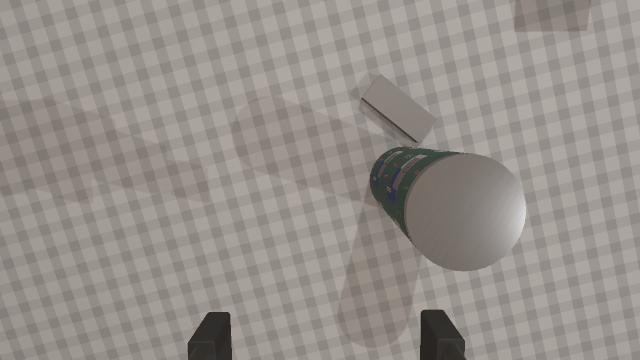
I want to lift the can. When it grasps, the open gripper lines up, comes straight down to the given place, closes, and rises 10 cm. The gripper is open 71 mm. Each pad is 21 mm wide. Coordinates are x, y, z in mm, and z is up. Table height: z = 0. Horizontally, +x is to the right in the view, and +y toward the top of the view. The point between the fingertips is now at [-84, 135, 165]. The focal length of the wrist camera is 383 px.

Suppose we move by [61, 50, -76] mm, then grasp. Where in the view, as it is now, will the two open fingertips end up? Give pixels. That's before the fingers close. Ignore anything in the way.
[371, 184] and [498, 182]

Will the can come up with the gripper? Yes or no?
Yes

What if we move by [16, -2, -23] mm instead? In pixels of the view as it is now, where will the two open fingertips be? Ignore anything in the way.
[281, 317] and [443, 315]

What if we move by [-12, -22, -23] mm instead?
[219, 359] and [379, 357]

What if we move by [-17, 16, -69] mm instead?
[230, 247] and [358, 246]
